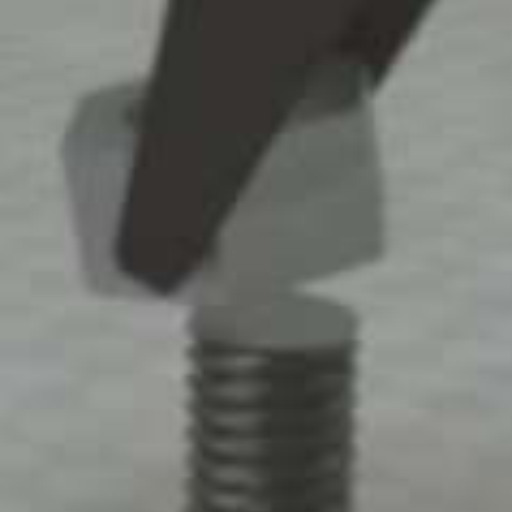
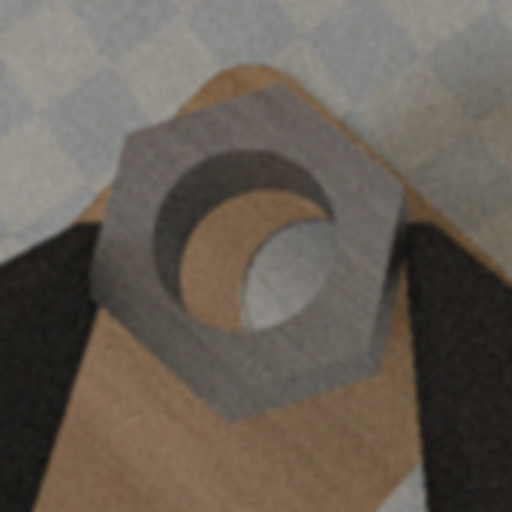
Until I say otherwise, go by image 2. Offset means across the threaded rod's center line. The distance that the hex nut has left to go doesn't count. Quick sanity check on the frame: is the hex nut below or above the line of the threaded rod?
Above

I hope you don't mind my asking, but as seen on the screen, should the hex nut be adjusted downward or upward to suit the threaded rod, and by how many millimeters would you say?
Downward, 1.4 mm

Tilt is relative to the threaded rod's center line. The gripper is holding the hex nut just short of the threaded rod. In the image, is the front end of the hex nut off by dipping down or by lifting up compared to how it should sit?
down

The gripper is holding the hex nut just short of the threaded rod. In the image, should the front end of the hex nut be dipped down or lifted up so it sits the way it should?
up

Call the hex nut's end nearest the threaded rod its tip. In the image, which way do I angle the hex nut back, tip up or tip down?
Tip up

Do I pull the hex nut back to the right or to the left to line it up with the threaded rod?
right

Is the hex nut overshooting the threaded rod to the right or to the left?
left

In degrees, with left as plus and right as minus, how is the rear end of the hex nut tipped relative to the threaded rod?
+8°

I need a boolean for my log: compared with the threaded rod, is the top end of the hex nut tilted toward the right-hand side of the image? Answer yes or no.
no

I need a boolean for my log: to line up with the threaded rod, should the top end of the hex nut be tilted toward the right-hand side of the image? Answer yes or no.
yes
